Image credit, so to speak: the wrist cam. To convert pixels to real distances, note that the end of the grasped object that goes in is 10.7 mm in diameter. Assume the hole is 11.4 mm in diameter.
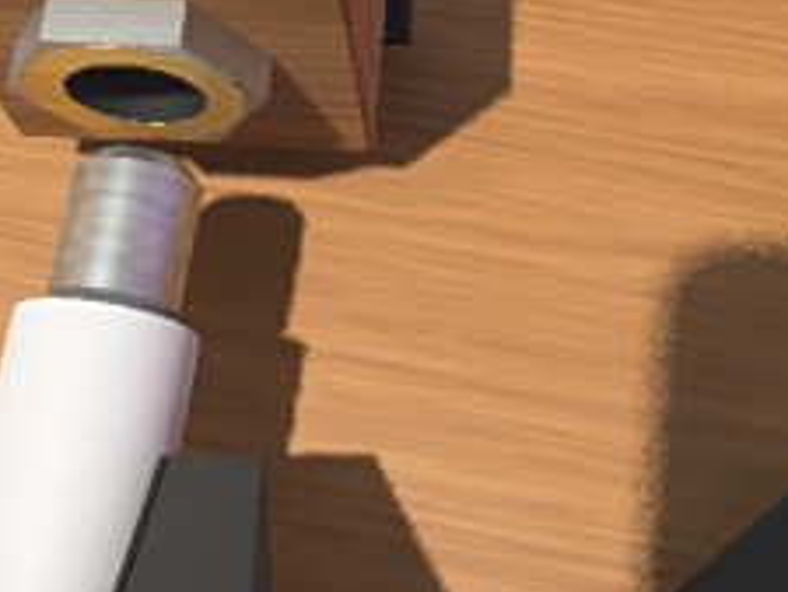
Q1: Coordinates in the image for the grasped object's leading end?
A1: x=143, y=162

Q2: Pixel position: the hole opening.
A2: x=136, y=94

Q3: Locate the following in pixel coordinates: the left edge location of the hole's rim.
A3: x=63, y=83

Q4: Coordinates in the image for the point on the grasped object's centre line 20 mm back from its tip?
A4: x=91, y=399

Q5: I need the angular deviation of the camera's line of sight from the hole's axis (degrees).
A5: 67 degrees

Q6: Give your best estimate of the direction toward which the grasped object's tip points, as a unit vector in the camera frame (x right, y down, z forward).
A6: [0.12, -0.91, 0.39]

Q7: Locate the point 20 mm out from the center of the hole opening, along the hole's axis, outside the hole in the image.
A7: x=97, y=339

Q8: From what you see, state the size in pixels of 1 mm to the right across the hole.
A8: 12.8

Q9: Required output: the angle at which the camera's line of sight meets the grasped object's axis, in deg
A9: 72 degrees

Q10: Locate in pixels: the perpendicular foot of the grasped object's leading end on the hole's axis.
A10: x=131, y=126

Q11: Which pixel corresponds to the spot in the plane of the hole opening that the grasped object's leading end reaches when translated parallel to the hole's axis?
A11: x=148, y=131

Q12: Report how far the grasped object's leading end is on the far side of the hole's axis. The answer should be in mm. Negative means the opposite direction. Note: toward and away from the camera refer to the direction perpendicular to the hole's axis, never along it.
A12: +7.6

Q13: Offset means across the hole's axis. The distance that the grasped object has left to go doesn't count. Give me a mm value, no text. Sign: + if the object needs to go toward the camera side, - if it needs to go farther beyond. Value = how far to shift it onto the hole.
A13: 7.6

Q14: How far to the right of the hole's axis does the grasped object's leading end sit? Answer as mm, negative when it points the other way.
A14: +1.4

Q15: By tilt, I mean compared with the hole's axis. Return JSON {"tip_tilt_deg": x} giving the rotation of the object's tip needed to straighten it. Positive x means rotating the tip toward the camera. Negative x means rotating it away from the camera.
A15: {"tip_tilt_deg": -2}

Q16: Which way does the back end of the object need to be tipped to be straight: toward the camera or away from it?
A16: The back end needs to be tipped toward the camera.

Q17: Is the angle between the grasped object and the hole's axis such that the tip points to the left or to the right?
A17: Right

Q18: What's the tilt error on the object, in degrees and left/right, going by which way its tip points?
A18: 3° right

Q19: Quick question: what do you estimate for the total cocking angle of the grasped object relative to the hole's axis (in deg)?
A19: 4 degrees
